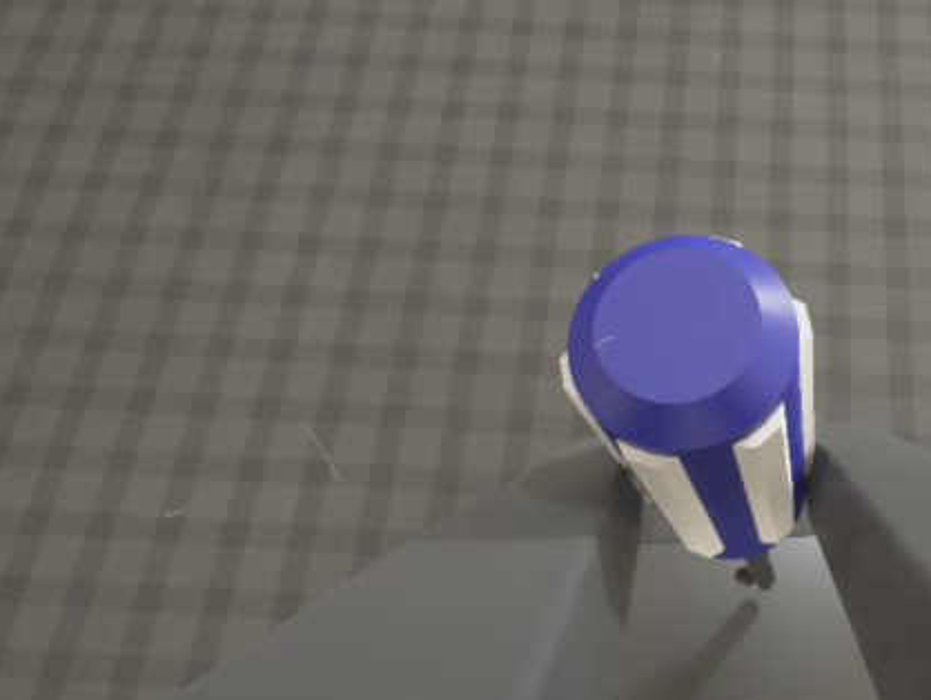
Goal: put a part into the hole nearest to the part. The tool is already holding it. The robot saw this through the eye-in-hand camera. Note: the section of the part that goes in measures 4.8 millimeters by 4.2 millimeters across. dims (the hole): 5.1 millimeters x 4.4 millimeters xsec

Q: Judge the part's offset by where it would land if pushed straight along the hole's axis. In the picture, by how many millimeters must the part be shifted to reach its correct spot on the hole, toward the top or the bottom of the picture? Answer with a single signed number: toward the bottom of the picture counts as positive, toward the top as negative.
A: -3 mm
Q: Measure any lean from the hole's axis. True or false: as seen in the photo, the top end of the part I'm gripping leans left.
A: True
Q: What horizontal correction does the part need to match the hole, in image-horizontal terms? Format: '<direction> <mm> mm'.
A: left 4 mm
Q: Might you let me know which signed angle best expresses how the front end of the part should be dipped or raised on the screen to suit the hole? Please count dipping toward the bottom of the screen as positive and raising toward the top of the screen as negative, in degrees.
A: +2°
